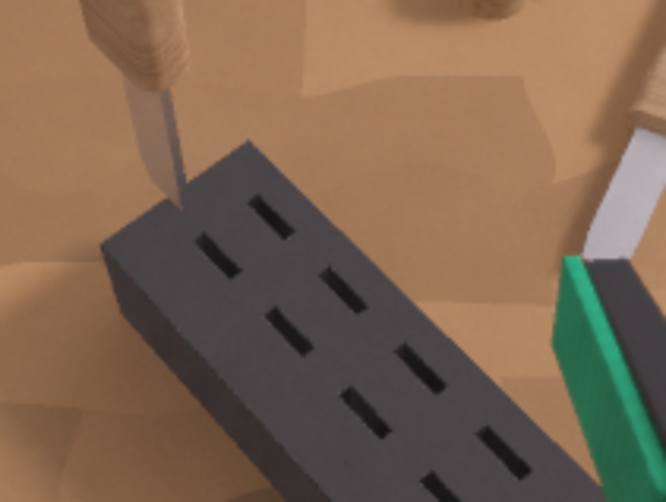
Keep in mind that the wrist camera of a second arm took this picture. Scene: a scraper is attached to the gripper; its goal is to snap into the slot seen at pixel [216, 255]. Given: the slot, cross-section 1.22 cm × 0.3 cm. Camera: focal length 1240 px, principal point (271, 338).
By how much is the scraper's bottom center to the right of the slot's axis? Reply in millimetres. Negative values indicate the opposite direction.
-7

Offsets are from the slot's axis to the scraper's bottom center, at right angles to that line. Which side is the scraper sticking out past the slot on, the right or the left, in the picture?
left

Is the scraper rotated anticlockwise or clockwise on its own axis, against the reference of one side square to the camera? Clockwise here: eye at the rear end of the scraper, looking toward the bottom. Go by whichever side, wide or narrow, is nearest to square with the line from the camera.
Anticlockwise

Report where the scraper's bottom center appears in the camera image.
(168, 194)

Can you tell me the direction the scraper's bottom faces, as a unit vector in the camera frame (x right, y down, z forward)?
[0.04, 0.44, 0.89]

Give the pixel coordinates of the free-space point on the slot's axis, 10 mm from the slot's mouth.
(212, 230)

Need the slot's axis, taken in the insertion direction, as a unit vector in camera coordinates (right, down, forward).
[0.04, 0.44, 0.89]

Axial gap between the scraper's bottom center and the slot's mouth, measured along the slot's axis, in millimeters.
29 mm

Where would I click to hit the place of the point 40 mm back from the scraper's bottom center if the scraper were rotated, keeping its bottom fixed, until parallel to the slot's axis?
(139, 53)

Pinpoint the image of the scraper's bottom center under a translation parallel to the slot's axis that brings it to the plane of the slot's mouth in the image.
(183, 270)

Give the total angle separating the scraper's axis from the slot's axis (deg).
0.0°
